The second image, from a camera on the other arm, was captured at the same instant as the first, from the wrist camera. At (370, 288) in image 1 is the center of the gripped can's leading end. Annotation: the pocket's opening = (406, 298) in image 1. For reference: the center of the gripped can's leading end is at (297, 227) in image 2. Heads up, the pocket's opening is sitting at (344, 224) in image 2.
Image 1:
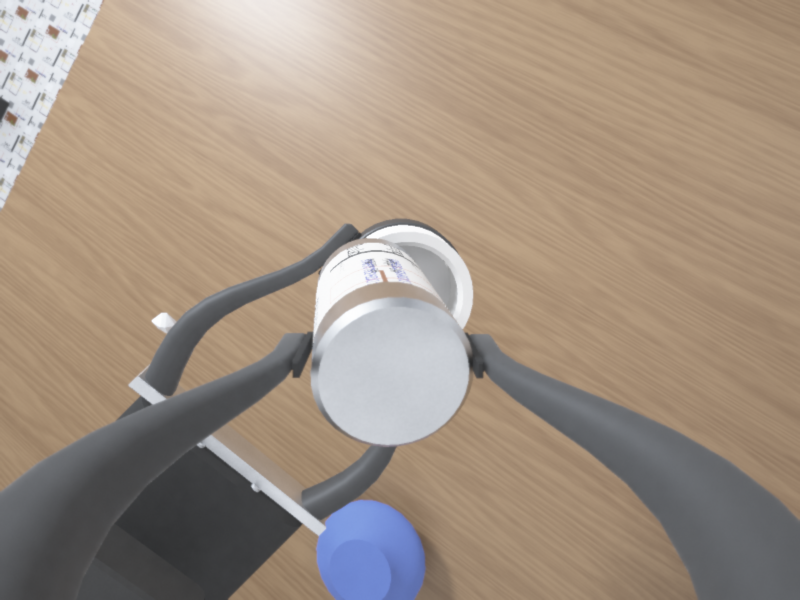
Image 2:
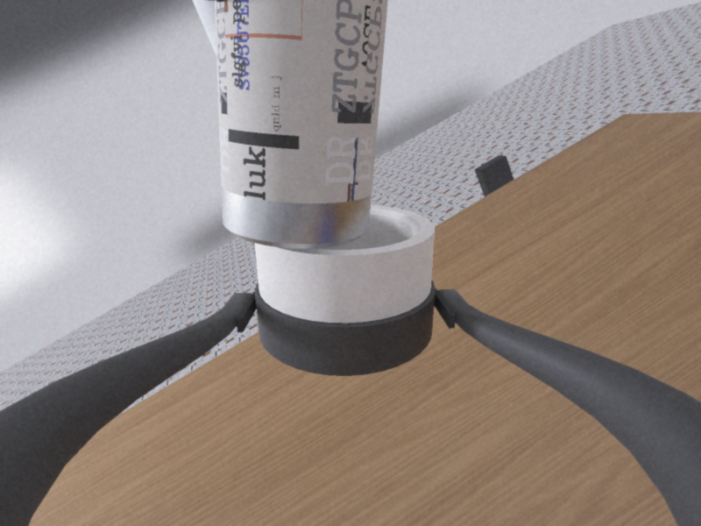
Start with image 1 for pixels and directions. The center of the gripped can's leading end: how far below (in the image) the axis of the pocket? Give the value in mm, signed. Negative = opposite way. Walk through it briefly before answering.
Leading end at (370, 288), pocket at (406, 298)
Gap along the axis ≈ 1.7 mm
Pushed straight in, it lands at (369, 287)
Its miss has a component of 11.6 px toward the top of the picture
Scale that way ≈ 2.2 px/mm
Offset = 11.6 / 2.2 = 5.3 mm
Final answer: -5.3

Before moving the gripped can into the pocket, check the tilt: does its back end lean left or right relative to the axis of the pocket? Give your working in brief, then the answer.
Leading end at (370, 288)
50 mm back along its center line: (381, 329)
If it were straight, that would be at (372, 323)
The difference has a component of 8.5 px right
At about 2.95 px/mm, that's 8.5 / 2.95 = 2.9 mm
Its back end leans asin(2.9 / 50) = 3° that way, so its leading end points left
Final answer: right

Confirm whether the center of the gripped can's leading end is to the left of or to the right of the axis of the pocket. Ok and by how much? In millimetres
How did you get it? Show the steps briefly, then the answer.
Leading end at (370, 288), pocket at (406, 298)
Gap along the axis ≈ 1.7 mm
Pushed straight in, it lands at (369, 287)
Its miss has a component of 36.7 px left
Scale that way ≈ 2.27 px/mm
Offset = 36.7 / 2.27 = 16.2 mm
Final answer: left, 16.2 mm

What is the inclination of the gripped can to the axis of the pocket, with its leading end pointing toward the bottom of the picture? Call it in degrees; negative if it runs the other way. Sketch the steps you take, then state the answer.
Leading end at (370, 288)
50 mm back along its center line: (381, 329)
If it were straight, that would be at (372, 323)
The difference has a component of 6.4 px toward the bottom of the picture
At about 2.81 px/mm, that's 6.4 / 2.81 = 2.3 mm
Its back end leans asin(2.3 / 50) = 3° that way, so its leading end points toward the top of the picture
Final answer: -3
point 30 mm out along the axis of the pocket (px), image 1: (413, 318)
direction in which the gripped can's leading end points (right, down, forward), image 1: [-0.13, -0.30, 0.94]
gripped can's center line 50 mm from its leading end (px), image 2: (301, 52)
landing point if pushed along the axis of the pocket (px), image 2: (297, 232)
